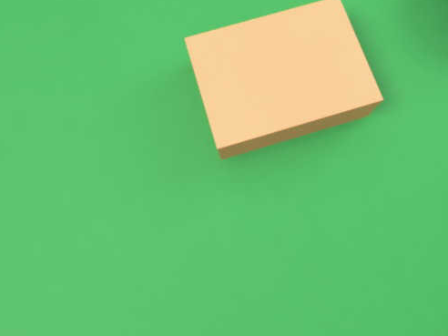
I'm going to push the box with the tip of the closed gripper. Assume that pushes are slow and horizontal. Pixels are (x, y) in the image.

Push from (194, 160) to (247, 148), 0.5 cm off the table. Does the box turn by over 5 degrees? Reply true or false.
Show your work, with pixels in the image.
In the image, it goes mostly right.
The center of mass is at (279, 78). Projected to the push's height, it's at (278, 85).
The push's line passes below the center of mass.
Pushing right, below the center of mass, turns it counterclockwise.
Answer: true
